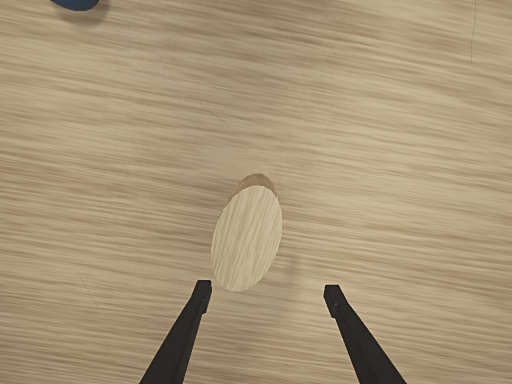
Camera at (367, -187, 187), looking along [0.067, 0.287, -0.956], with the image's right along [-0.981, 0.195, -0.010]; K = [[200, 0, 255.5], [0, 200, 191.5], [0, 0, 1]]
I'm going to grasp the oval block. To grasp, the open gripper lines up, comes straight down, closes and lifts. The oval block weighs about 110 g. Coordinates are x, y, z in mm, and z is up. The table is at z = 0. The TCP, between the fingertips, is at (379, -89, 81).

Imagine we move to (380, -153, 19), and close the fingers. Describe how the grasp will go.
A finger catches its edge, and pushes it aside.
